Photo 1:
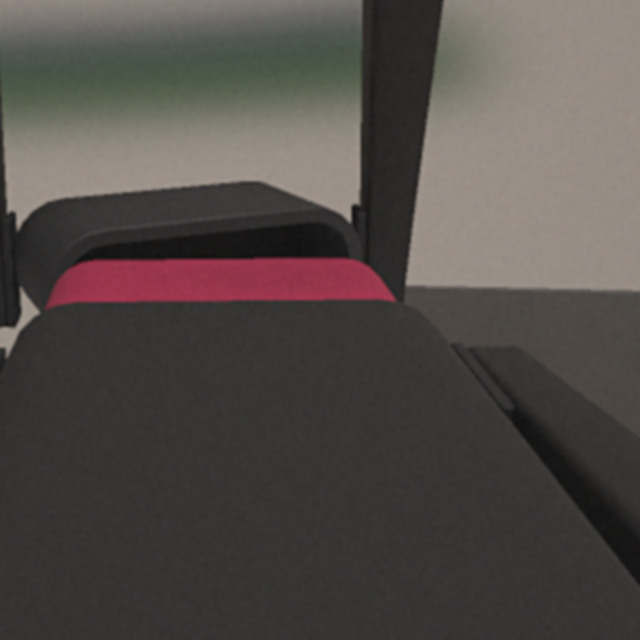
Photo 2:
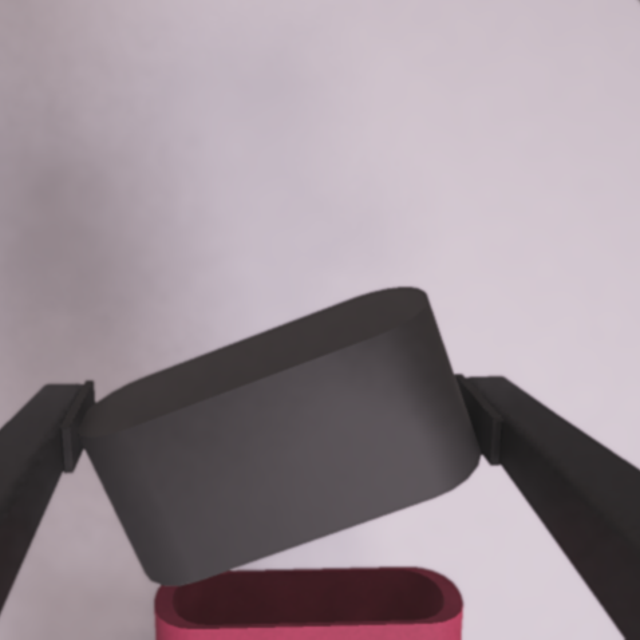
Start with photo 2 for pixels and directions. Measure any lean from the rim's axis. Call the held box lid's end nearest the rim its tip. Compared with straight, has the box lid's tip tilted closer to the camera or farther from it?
Farther from the camera.
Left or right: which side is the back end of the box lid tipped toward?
Left
